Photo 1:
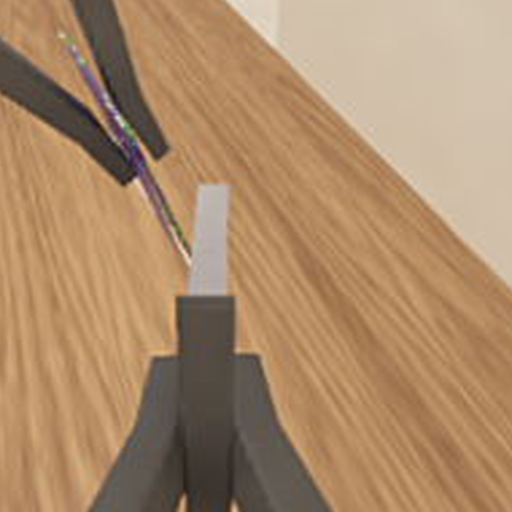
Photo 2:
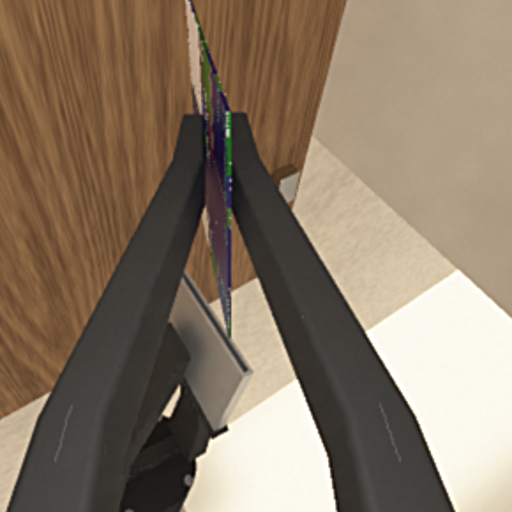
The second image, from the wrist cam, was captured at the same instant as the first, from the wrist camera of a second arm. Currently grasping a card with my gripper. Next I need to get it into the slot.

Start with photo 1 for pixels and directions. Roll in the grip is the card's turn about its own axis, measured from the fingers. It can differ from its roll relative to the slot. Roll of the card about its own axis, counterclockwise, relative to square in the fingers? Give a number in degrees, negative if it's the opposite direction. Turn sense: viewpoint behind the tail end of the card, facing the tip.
9.7
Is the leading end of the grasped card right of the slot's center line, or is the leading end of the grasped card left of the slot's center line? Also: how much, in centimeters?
Left, 0.78 cm
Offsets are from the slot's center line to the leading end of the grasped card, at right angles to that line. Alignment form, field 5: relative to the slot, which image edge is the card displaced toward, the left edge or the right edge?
Left edge
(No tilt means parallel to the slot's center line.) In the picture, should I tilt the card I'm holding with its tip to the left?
Yes
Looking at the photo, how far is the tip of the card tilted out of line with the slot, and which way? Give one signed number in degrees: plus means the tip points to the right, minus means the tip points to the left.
20.1°
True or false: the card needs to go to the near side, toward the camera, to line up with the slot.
False
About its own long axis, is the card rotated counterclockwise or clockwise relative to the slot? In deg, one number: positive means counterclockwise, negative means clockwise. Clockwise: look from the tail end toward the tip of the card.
-21.3
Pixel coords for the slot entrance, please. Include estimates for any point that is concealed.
[213, 324]
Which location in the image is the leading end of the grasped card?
[183, 240]
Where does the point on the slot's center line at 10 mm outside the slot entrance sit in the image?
[215, 296]
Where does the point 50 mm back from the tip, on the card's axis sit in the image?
[130, 158]
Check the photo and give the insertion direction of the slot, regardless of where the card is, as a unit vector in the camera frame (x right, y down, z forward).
[-0.08, 0.66, -0.74]
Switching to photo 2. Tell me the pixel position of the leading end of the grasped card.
[213, 263]
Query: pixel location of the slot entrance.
[205, 308]
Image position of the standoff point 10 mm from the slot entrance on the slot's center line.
[212, 291]
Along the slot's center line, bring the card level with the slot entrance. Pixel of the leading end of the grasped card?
[191, 318]
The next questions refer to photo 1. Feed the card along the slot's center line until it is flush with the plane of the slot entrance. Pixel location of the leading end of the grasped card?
[174, 315]
